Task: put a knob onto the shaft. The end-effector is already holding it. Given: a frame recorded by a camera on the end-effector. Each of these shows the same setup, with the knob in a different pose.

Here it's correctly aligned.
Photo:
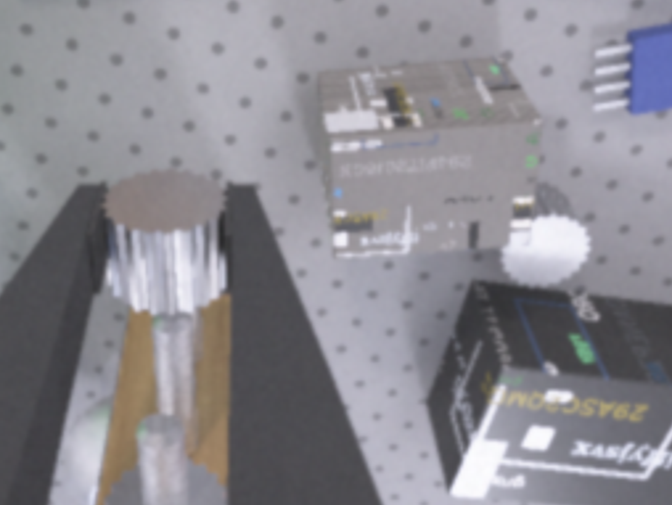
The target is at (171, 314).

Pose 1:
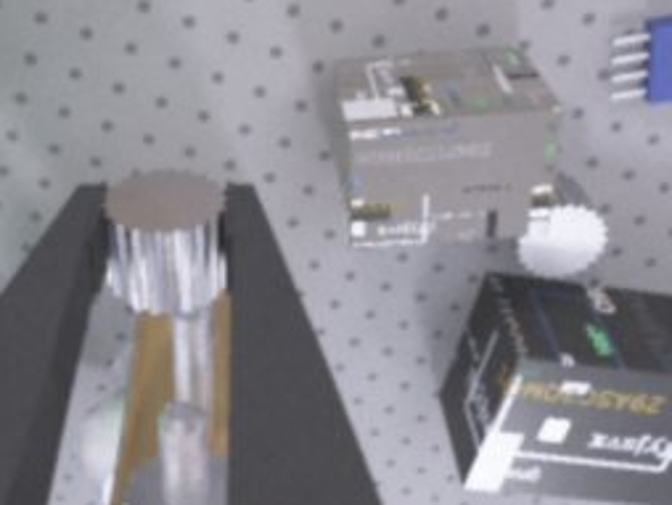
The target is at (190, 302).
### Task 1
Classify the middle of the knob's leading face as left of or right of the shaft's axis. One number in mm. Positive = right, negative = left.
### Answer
-3.9
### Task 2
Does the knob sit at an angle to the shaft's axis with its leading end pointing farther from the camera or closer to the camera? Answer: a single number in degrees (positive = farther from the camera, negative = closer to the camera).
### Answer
0
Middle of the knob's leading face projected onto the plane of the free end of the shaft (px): (171, 302)

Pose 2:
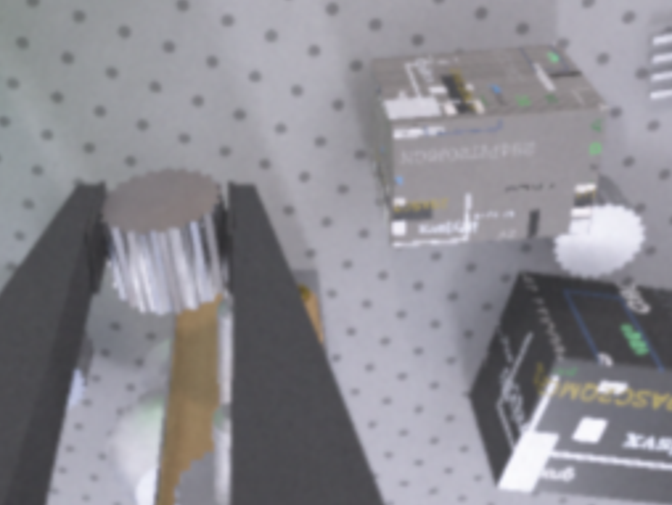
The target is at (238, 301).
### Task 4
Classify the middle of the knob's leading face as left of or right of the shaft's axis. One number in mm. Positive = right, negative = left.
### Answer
-12.5
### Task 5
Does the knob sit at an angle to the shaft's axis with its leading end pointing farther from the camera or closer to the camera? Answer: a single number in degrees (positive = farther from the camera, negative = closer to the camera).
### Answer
-1
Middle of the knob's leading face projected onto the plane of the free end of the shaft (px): (176, 301)

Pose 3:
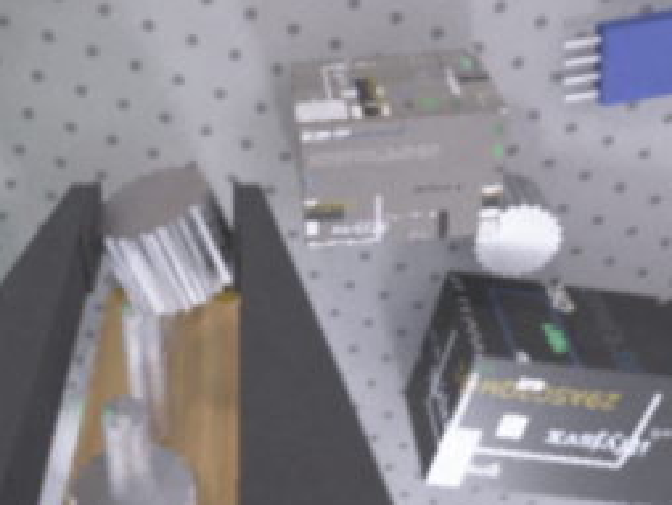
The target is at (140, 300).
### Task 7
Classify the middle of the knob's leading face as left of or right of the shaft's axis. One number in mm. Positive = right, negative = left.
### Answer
9.4
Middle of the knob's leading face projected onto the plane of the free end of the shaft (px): (186, 311)

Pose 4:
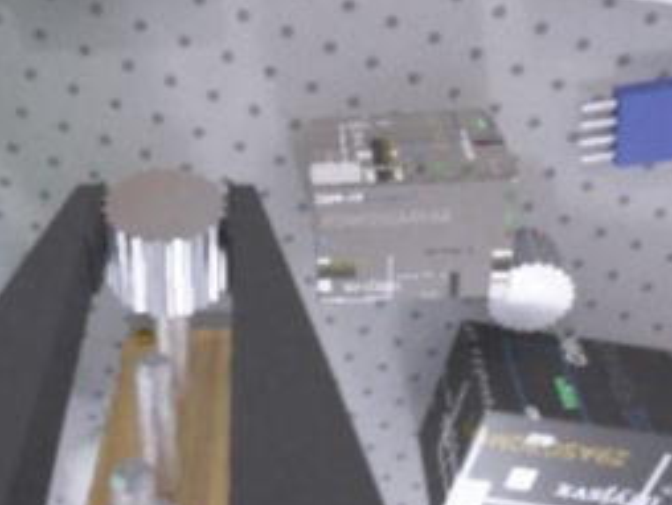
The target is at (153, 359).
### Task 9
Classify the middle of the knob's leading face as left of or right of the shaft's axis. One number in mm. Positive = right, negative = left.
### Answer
4.3
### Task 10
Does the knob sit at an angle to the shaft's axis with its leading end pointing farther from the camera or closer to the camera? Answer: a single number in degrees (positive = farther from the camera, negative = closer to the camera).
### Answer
6
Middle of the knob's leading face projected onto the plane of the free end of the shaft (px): (173, 359)

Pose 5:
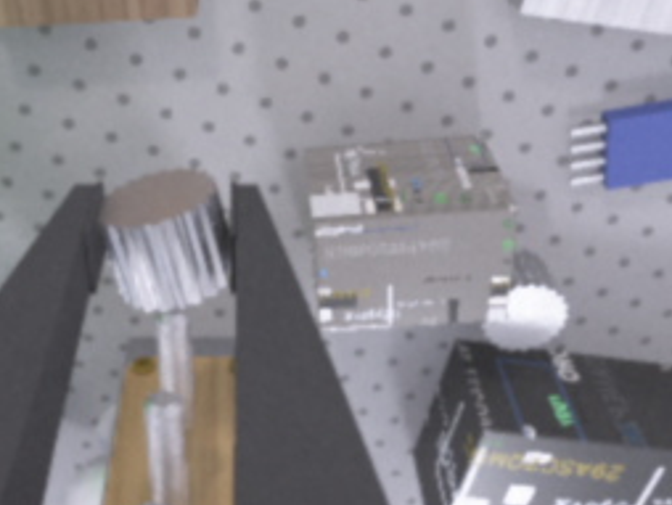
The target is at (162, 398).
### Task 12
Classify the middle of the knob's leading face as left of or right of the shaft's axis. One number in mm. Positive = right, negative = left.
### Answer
5.0
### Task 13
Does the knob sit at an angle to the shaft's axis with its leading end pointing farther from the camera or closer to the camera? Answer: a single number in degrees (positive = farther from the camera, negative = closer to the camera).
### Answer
-6
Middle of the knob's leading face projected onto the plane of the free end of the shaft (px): (185, 391)

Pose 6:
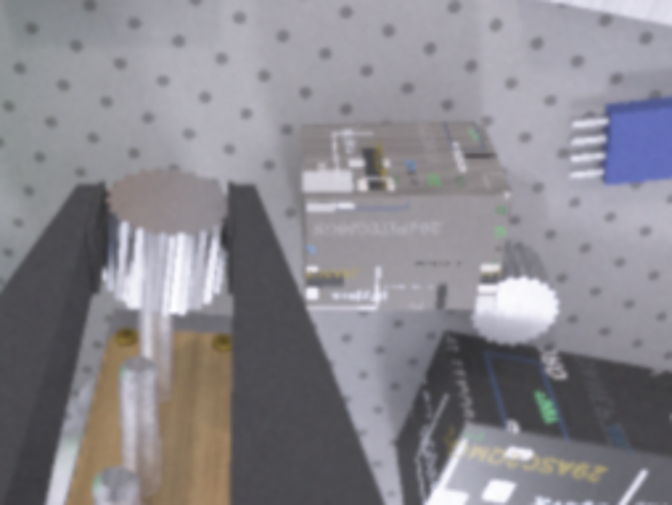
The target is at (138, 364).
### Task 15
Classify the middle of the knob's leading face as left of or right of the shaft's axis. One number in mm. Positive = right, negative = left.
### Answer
5.2
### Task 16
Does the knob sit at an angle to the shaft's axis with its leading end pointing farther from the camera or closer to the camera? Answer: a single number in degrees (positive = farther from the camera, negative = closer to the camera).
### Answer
1
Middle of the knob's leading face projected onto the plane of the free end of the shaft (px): (163, 359)

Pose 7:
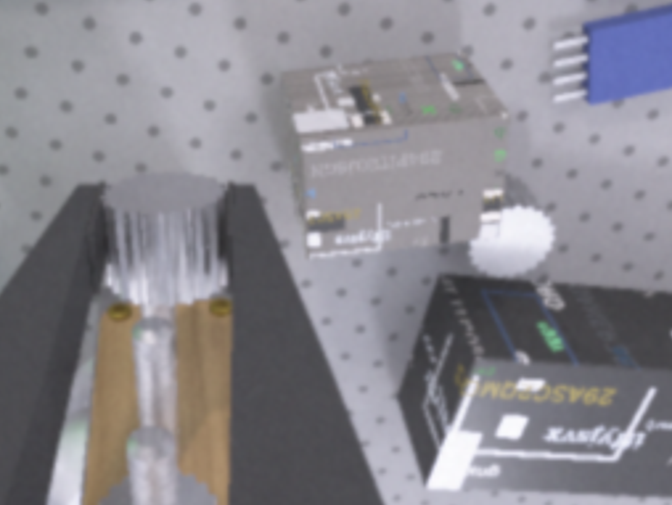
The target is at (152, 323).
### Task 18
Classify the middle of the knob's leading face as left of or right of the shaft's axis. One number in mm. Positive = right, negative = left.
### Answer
4.2
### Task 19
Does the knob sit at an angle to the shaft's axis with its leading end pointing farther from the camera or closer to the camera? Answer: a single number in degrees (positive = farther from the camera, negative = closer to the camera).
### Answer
-11
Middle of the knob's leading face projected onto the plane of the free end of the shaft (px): (172, 319)
